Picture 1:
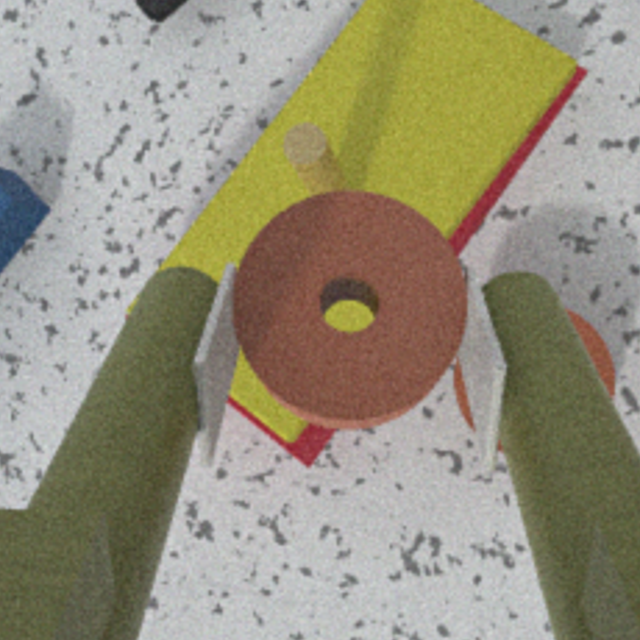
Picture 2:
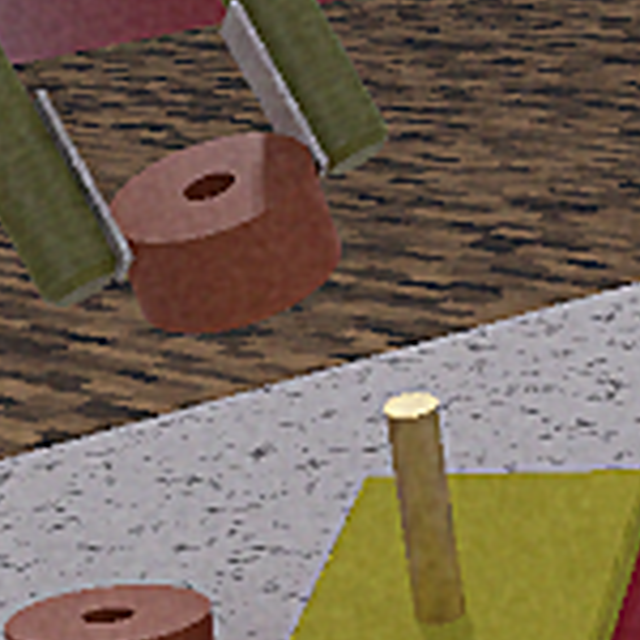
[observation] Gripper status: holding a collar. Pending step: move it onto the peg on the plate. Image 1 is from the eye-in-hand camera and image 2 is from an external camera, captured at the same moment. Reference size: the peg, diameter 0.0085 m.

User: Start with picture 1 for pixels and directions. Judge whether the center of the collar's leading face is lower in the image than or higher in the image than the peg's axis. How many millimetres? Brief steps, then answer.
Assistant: Leading end at (348, 325), peg at (304, 143)
Gap along the axis ≈ 13.0 mm
Pushed straight on, it lands at (360, 338)
Its miss has a component of 198.2 px toward the bottom of the picture
Scale that way ≈ 5.12 px/mm
Offset = 198.2 / 5.12 = 38.7 mm
So: lower, 38.7 mm
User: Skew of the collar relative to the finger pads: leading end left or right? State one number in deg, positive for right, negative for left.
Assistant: 0
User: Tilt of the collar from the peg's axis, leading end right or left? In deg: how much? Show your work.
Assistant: Leading end at (348, 325)
10 mm back along its center line: (349, 313)
If it were straight, that would be at (338, 314)
The difference has a component of 10.9 px right
At about 6.26 px/mm, that's 10.9 / 6.26 = 1.7 mm
Its rear end leans asin(1.7 / 10) = 10° that way, so its leading end points left
So: left, 10°
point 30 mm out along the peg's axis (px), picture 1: (263, 70)
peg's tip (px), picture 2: (410, 405)
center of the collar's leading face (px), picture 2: (241, 277)
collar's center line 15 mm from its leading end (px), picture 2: (214, 201)
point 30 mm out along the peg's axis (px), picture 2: (386, 235)
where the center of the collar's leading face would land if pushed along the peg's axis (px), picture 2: (252, 347)
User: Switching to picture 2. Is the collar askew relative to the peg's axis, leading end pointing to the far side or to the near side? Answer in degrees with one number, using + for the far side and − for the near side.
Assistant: +4
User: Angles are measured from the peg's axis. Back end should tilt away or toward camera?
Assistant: away
